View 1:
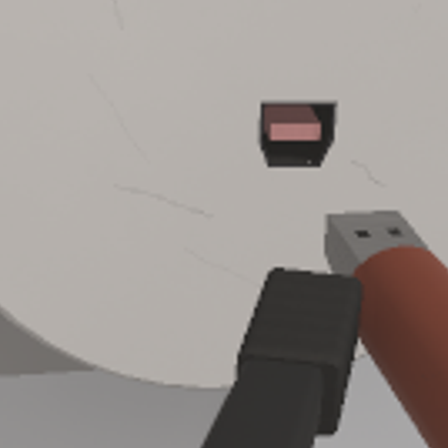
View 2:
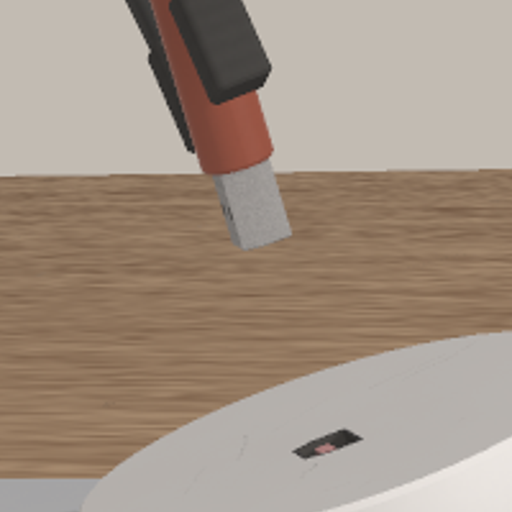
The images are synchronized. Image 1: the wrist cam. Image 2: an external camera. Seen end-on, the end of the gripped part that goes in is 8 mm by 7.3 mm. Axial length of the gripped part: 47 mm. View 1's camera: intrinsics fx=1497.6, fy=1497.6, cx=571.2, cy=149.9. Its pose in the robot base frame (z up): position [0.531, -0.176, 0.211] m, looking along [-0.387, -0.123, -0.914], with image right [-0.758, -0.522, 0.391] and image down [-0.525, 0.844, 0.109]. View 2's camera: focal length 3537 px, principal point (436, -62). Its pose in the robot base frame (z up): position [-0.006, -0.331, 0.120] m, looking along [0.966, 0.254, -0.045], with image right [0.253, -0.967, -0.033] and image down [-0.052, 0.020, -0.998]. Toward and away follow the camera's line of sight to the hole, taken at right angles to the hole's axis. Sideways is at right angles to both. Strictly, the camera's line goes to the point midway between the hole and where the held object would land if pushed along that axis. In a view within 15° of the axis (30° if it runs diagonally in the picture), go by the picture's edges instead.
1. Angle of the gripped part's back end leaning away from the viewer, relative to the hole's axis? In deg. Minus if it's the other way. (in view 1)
2

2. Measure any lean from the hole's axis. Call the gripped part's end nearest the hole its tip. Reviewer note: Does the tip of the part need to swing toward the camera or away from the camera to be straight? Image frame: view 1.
The tip needs to swing 2° away from the camera.

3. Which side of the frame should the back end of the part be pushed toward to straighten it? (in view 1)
Left

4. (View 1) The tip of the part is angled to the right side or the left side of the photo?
It is angled to the left side.
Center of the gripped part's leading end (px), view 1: (359, 241)
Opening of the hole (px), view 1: (296, 134)
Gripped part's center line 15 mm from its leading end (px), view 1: (404, 304)
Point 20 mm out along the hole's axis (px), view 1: (333, 197)
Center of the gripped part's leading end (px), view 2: (261, 240)
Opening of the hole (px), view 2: (326, 444)
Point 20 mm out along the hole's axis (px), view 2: (286, 316)
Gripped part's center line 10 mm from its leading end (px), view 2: (242, 175)
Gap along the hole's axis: 31.9 mm
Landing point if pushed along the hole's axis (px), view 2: (325, 444)
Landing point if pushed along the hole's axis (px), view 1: (296, 135)

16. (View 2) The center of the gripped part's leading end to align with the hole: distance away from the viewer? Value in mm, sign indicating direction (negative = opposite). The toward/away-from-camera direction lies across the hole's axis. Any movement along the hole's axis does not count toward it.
0.0
